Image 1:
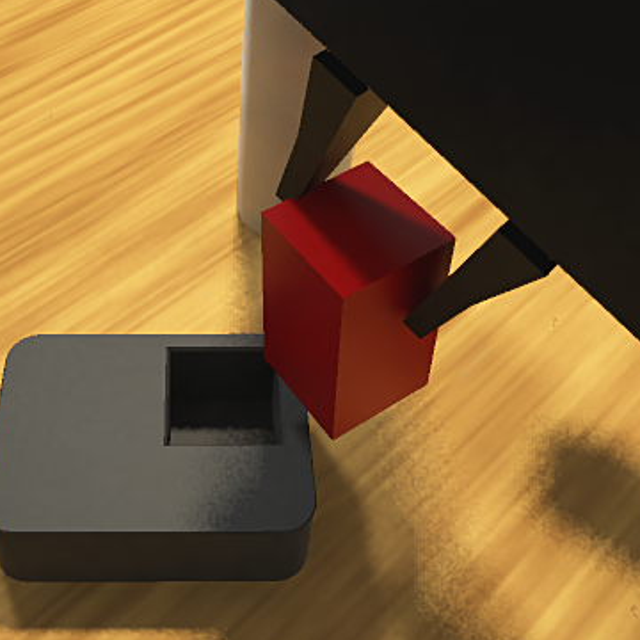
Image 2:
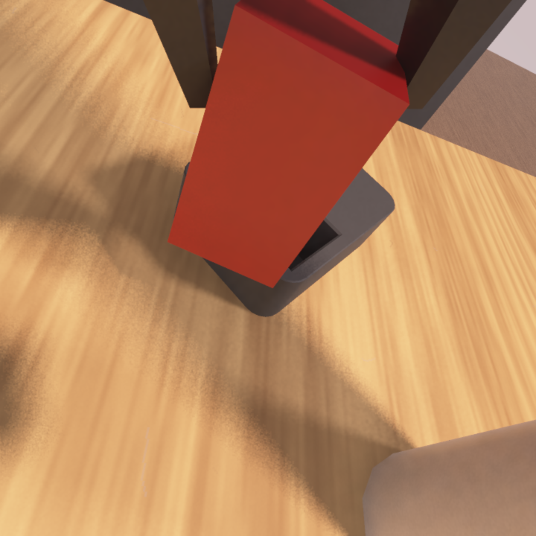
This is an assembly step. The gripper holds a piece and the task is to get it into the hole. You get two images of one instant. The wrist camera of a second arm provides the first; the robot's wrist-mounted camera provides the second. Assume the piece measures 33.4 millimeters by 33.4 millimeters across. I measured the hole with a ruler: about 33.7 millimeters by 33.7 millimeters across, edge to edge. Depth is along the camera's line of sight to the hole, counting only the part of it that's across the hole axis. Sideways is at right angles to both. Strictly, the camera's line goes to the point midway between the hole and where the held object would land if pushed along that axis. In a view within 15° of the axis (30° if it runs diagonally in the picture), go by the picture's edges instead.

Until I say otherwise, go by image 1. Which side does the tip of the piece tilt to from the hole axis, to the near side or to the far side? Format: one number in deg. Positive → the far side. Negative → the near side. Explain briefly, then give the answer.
If it were straight, the piece would be seen about 37° from end-on
It's seen about 35° from end-on
Its back end leans 37 - 35 = 2° to the near side, so its tip points to the far side
So: 2

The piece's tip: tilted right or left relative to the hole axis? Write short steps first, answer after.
Tip at (344, 370)
50 mm back along its center line: (353, 254)
If it were straight, that would be at (366, 252)
The difference has a component of 12.8 px left
At about 4.03 px/mm, that's 12.8 / 4.03 = 3.2 mm
Its back end leans asin(3.2 / 50) = 4° that way, so its tip points right
So: Right

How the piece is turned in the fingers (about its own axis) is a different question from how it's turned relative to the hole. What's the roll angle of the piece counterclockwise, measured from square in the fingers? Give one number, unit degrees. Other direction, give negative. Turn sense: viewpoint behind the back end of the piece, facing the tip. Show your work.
Across its tip, its midline runs from (297, 397) to (389, 344)
Square in the fingers, that would run from (306, 406) to (380, 336)
So it's rolled about 14° clockwise
So: -14

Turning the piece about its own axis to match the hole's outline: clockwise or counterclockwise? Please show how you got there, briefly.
Across its tip, its midline runs from (297, 397) to (389, 344)
Matched to the hole, that would run from (286, 373) to (402, 368)
So it's rolled about 31° counterclockwise
So: Clockwise
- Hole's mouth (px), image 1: (224, 394)
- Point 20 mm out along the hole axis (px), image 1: (225, 353)
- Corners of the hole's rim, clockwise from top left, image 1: (169, 349), (276, 349), (284, 443), (167, 443)
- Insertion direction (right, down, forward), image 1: [0.00, 0.71, 0.71]
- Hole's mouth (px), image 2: (288, 220)
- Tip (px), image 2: (236, 228)
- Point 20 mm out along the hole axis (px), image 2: (310, 186)
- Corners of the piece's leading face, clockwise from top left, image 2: (204, 177), (290, 218), (272, 288), (167, 241)
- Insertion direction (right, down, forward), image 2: [-0.35, 0.53, 0.77]
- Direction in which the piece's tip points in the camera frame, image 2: [-0.38, 0.57, 0.73]
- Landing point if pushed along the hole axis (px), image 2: (225, 253)
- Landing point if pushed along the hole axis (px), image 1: (339, 398)

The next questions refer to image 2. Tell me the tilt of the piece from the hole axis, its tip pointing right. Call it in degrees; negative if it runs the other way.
-1

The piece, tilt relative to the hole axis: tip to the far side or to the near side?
Near side

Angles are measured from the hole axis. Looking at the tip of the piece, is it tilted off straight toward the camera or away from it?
Toward
